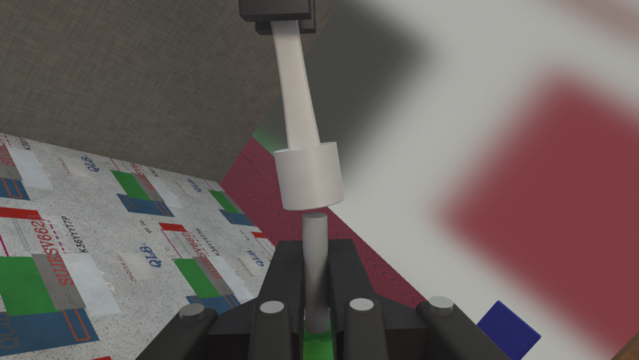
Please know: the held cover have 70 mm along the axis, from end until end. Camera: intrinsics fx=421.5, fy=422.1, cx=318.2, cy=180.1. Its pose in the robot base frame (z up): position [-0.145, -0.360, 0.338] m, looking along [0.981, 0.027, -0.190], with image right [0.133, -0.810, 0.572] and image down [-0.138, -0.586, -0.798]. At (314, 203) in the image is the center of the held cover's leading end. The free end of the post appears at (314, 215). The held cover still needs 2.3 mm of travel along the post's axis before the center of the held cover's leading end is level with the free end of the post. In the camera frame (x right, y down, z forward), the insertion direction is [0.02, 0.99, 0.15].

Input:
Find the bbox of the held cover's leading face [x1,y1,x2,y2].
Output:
[283, 196, 344, 211]

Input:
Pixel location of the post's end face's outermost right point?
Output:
(327, 214)

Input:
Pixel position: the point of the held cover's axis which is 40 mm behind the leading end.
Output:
(290, 57)

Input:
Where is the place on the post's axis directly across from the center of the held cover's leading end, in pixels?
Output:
(314, 206)

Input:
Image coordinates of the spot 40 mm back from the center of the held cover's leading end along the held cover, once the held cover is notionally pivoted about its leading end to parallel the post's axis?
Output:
(310, 54)

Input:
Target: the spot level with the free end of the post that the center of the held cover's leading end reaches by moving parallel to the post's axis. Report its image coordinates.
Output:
(314, 211)

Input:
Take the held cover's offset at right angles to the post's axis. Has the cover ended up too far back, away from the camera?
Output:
Yes

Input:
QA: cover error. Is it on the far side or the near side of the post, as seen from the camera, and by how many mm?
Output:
Far side, 5 mm

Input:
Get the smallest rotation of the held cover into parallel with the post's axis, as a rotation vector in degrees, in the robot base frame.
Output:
[8, 0, 0]

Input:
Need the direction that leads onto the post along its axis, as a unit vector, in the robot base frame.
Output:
[0.02, -0.59, -0.80]

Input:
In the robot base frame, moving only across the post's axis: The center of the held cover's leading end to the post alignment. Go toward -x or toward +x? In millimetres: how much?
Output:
-x, 4 mm
